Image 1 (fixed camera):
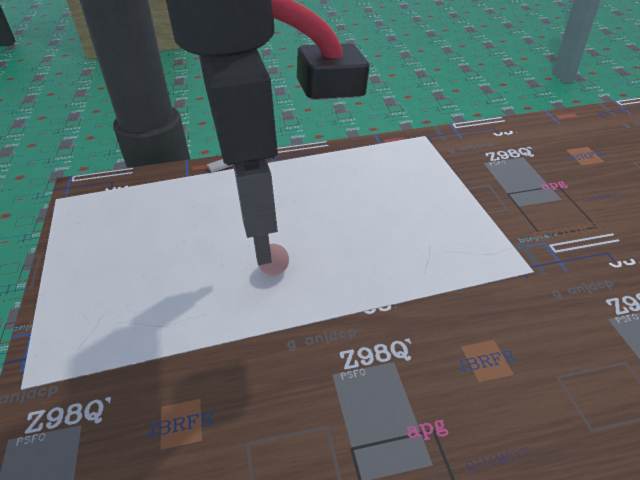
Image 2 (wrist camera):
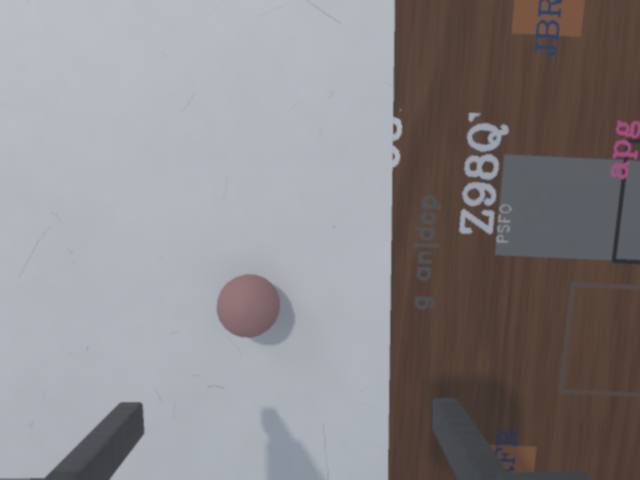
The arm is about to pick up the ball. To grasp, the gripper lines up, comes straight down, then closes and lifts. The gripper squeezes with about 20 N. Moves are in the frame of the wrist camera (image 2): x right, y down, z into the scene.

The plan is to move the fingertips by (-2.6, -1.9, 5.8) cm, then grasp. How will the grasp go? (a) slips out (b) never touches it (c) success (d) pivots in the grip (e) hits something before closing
a
